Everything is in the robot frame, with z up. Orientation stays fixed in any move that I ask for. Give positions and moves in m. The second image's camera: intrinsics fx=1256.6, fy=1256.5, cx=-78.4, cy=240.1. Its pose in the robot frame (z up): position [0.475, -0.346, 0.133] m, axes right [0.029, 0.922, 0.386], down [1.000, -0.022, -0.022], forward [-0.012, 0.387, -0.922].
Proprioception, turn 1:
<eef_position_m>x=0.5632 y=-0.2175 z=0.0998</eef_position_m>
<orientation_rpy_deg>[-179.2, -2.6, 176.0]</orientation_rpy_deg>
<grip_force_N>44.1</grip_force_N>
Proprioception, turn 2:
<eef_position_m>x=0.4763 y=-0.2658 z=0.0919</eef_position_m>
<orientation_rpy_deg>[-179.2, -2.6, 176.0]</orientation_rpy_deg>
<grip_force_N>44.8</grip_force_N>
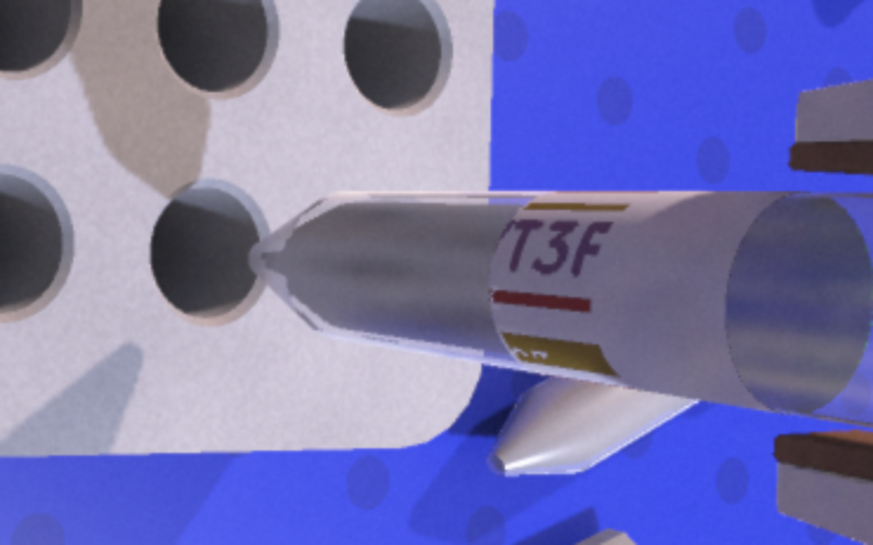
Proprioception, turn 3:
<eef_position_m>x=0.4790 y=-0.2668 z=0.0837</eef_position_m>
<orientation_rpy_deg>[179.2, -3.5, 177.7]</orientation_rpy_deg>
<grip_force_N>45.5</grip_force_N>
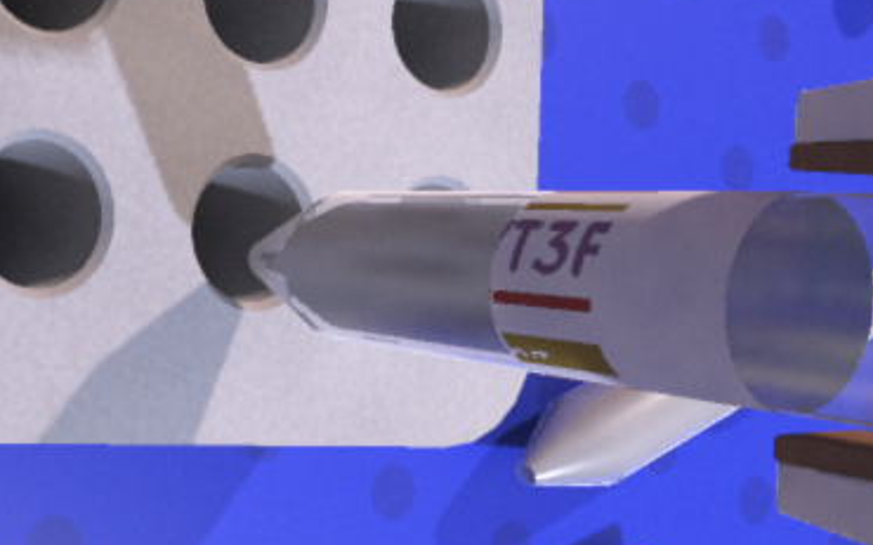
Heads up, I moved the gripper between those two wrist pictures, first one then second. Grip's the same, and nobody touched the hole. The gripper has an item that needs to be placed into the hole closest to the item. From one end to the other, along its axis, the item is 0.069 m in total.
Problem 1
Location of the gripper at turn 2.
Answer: x=0.4763 y=-0.2658 z=0.0919
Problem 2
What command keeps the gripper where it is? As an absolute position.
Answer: x=0.4790 y=-0.2668 z=0.0837
